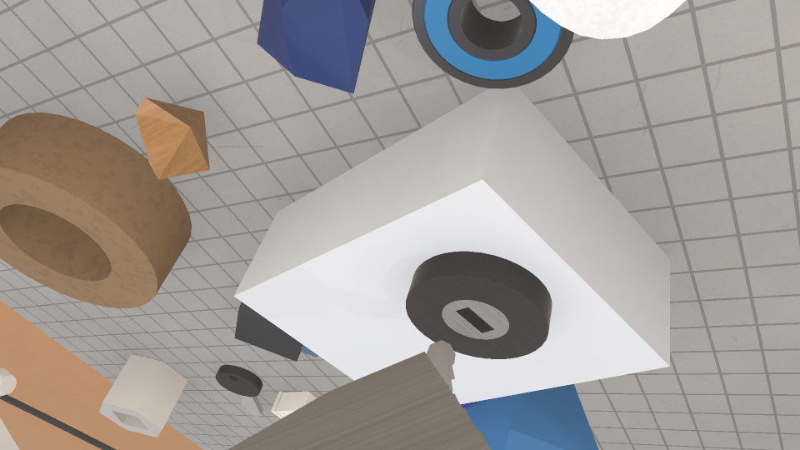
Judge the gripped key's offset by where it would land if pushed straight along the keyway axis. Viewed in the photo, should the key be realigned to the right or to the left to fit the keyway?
Right
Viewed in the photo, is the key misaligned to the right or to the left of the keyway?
Left
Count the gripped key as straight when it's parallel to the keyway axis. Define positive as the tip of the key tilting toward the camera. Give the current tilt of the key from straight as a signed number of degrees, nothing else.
-31
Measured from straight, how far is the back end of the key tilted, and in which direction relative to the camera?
31°, toward the camera
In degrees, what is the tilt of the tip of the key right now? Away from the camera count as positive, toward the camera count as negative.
+31°
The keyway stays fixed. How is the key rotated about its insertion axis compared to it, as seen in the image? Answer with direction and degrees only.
clockwise 7 degrees
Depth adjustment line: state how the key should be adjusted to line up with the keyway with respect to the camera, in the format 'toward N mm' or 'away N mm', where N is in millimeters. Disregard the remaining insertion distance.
toward 8.7 mm
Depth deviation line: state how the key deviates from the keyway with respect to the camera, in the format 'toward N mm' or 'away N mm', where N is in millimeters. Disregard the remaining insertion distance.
away 8.7 mm
